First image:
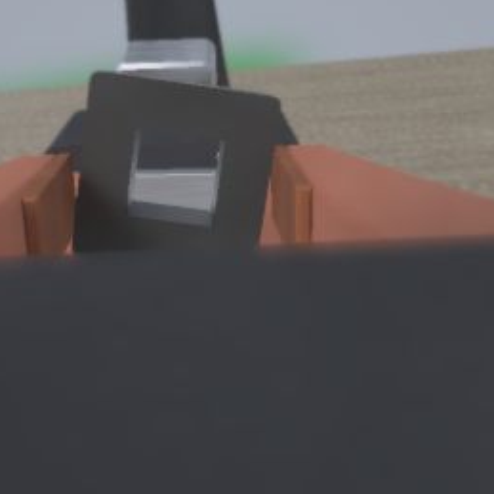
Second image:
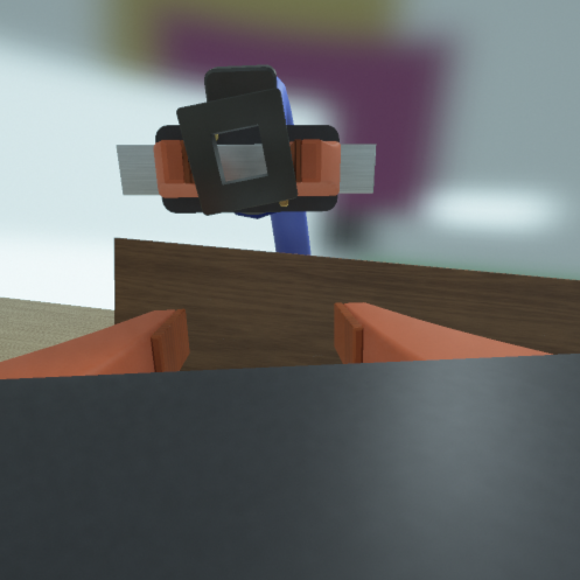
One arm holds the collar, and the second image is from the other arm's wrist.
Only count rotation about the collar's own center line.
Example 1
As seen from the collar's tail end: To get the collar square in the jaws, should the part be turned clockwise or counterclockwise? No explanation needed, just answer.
counterclockwise
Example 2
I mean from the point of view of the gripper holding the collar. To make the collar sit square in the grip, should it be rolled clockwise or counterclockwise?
counterclockwise
